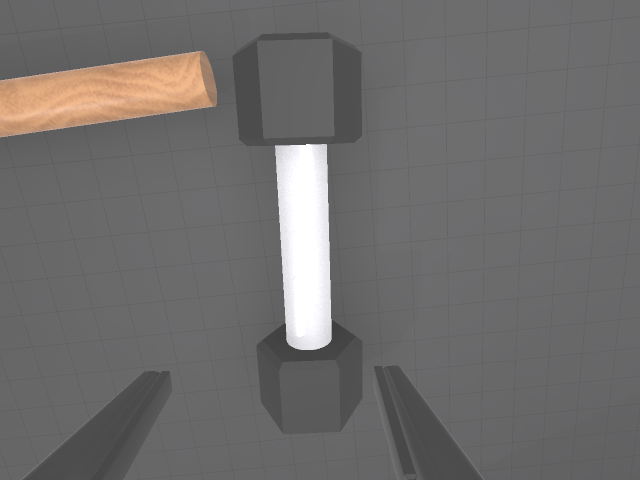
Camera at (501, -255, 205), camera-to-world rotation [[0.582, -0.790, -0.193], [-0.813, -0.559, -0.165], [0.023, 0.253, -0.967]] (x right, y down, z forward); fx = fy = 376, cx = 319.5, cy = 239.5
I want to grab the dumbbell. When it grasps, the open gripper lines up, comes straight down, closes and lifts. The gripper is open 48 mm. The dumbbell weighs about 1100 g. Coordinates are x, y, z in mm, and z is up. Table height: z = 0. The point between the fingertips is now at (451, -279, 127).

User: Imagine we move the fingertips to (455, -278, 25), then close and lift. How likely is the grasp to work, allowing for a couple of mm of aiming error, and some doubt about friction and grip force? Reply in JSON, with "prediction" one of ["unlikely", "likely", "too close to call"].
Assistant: {"prediction": "too close to call"}

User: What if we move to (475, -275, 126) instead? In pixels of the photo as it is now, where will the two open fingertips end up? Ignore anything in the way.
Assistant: (210, 296) and (422, 292)

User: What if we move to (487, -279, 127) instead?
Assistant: (254, 262) and (472, 259)
